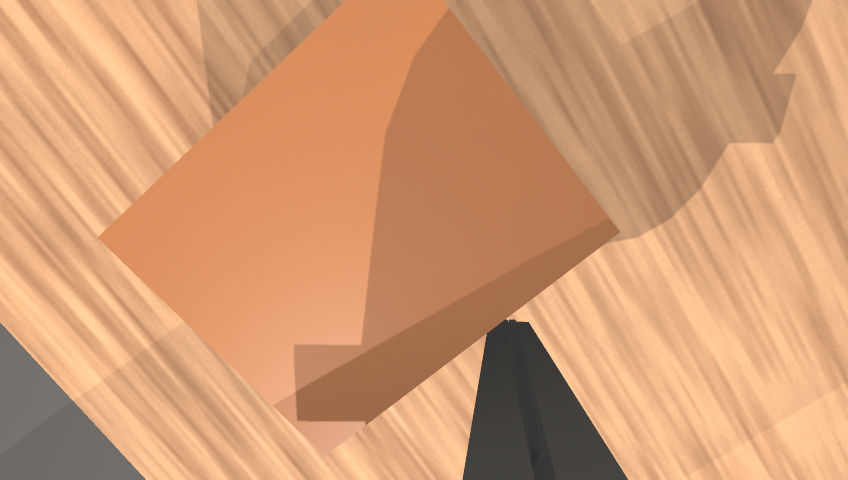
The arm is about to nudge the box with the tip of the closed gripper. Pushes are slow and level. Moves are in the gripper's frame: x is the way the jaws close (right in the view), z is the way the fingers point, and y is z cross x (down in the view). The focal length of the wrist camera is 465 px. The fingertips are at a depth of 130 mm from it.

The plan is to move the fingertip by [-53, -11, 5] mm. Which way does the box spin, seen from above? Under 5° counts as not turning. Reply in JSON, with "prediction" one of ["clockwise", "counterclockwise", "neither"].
{"prediction": "clockwise"}

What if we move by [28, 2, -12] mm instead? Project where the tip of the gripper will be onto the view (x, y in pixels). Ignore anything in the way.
[618, 373]

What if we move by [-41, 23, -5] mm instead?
[362, 395]

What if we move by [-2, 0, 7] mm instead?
[494, 314]
